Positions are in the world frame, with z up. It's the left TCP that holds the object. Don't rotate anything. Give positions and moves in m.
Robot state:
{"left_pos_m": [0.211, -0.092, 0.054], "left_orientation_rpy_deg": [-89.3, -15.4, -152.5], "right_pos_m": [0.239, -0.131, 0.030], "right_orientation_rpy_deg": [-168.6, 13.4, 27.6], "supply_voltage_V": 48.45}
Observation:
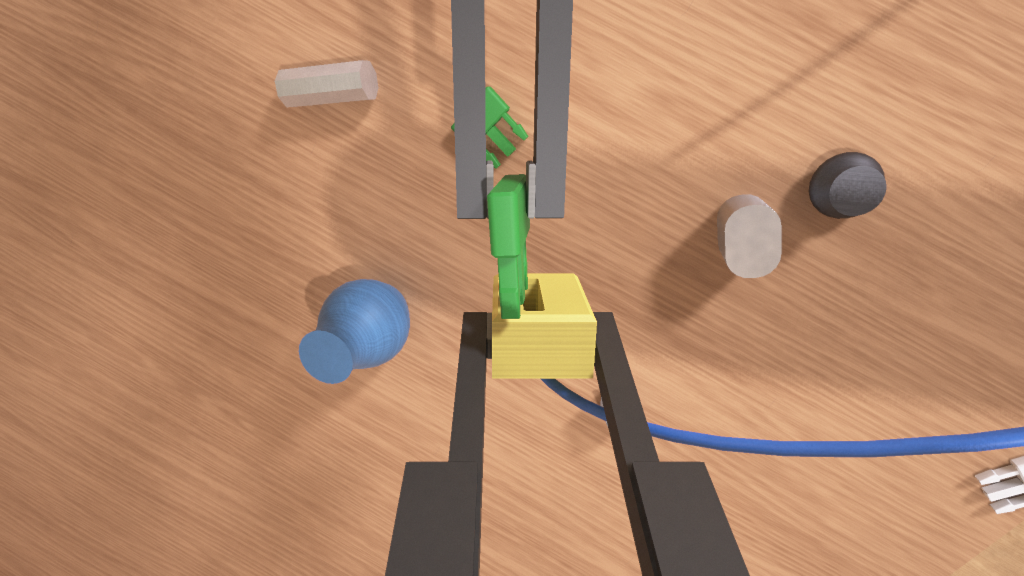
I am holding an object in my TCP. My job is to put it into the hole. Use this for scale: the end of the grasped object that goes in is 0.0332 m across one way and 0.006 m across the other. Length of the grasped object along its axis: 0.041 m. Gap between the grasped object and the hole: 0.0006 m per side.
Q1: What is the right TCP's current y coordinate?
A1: -0.131
